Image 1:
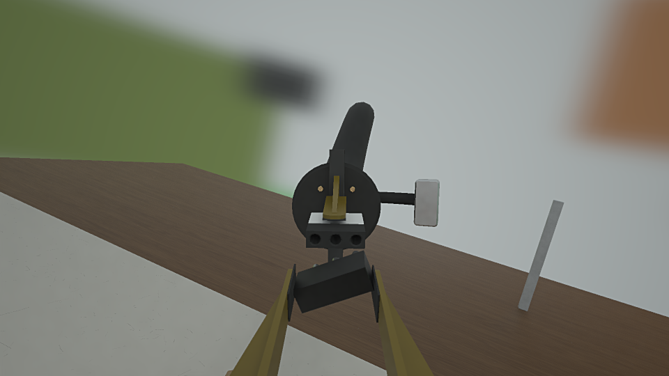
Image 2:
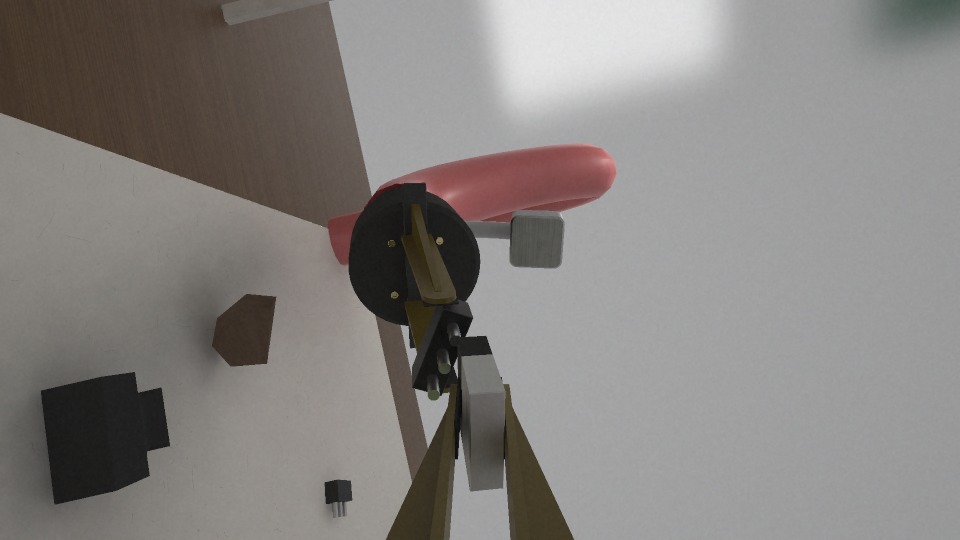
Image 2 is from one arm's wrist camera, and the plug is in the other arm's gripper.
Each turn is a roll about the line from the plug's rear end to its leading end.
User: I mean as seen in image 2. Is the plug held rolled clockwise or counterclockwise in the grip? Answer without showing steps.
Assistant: Clockwise
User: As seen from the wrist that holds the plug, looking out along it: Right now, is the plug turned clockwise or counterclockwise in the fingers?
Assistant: Counterclockwise
